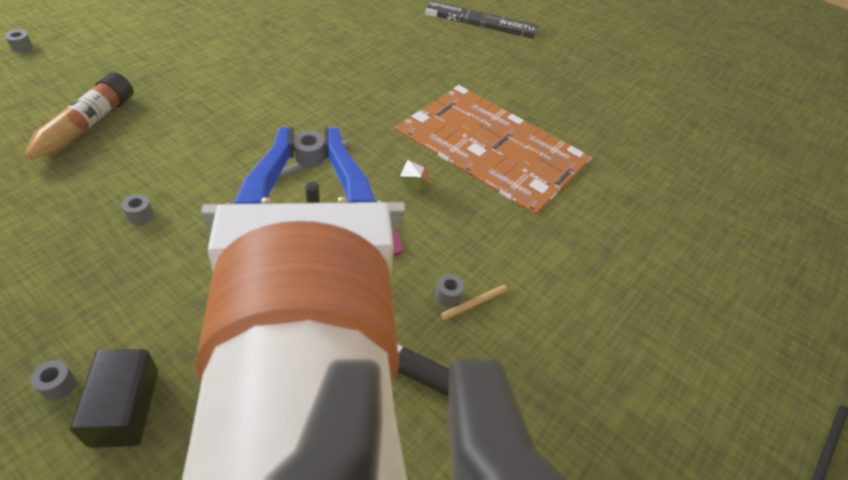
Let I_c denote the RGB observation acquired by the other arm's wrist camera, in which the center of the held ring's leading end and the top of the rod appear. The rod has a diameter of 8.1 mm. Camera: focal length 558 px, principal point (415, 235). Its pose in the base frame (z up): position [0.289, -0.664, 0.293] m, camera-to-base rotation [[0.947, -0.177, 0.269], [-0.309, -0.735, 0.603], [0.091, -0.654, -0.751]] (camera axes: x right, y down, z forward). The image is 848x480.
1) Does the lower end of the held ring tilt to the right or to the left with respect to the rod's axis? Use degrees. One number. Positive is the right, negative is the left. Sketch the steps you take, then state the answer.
Lower end at (310, 157)
10 mm back along its center line: (309, 144)
If it were straight, that would be at (309, 143)
The difference has a component of 0.5 px to the left
At about 1.86 px/mm, that's 0.5 / 1.86 = 0.3 mm
Its tail end leans asin(0.3 / 10) = 2° that way, so its lower end points to the right
=> 2
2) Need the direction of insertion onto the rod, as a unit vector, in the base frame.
[0.00, 0.00, -1.00]
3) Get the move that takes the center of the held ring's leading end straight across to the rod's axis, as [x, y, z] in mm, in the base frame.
[-0.7, -3.7, 0.0]
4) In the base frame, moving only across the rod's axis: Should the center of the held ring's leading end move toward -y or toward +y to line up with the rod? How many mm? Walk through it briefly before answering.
Move to the right ≈ -0.1 mm, along [0.99, -0.15, 0.00]
Move further from the camera ≈ -3.7 mm, along [0.15, 0.99, 0.00]
y: -0.1 × -0.15 + -3.7 × 0.99 = -3.6 mm
=> 3.6 mm -y
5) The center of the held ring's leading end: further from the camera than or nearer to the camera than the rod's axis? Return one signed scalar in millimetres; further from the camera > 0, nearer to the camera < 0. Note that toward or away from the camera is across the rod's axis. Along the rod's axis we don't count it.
3.7
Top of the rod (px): (312, 184)
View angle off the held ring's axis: 47°
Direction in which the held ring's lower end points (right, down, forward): [-0.07, 0.63, 0.77]
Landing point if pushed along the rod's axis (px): (312, 179)
